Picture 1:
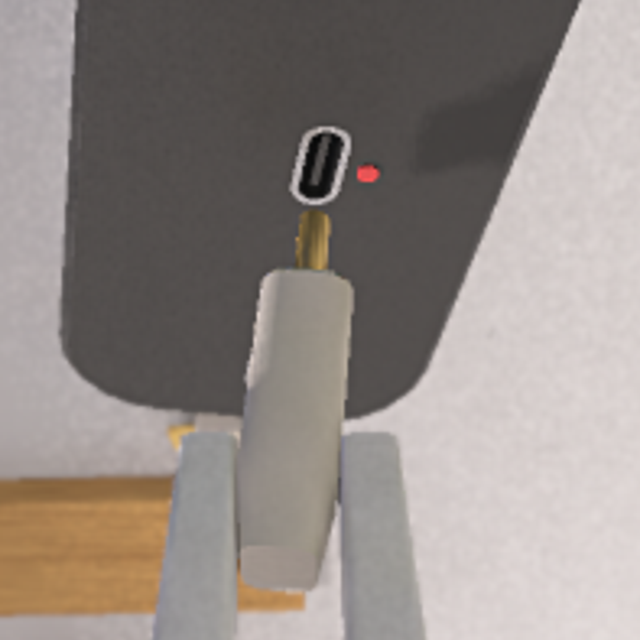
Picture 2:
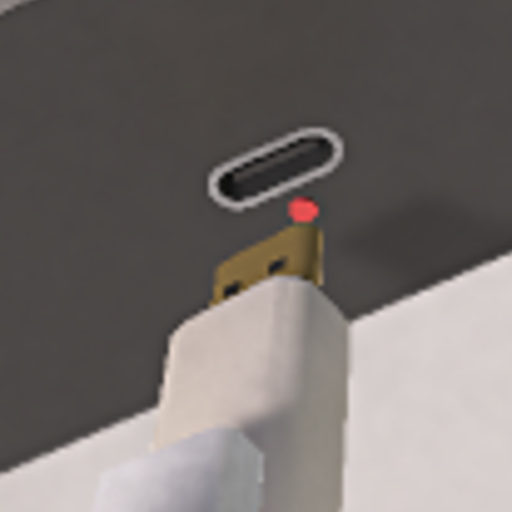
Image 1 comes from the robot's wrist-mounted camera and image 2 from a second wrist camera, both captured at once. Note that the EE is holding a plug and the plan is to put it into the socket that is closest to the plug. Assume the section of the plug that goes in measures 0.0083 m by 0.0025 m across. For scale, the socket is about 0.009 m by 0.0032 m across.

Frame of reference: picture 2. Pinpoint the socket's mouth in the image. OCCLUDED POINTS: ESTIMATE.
[275, 168]
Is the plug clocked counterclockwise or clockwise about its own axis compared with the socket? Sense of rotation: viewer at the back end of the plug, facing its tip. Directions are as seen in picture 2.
counterclockwise
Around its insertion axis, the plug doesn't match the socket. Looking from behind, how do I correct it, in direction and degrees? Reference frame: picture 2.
Clockwise by 9°
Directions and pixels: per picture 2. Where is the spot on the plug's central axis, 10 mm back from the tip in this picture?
[256, 370]
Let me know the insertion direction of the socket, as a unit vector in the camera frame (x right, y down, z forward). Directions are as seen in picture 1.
[0.00, -0.70, 0.71]
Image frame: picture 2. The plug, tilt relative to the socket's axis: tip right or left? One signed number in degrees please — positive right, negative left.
8
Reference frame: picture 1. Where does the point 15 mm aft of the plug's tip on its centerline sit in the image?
[298, 388]
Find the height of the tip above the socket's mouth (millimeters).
8.1
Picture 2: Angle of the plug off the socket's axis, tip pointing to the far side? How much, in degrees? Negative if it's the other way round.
2
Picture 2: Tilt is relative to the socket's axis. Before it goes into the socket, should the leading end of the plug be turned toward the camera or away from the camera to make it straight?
toward
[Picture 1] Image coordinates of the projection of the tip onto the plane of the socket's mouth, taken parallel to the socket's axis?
[313, 170]
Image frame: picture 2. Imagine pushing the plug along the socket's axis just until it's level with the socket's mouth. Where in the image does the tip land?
[264, 166]
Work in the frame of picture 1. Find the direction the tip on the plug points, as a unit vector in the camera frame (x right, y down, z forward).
[0.10, -0.76, 0.64]
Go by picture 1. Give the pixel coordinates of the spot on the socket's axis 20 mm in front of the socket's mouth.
[325, 344]
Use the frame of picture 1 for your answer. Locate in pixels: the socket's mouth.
[320, 166]
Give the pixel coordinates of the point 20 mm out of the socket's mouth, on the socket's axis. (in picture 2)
[292, 400]
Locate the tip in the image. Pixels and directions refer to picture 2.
[269, 252]
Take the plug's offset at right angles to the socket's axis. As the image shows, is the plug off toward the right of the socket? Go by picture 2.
No
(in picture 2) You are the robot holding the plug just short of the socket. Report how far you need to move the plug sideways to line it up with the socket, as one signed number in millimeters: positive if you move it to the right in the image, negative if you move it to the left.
+0.8 mm
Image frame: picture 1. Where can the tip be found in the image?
[314, 236]
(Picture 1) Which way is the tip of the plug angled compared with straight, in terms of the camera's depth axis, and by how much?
Toward the camera, 5°
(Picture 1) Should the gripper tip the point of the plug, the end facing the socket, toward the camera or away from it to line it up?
Away from it
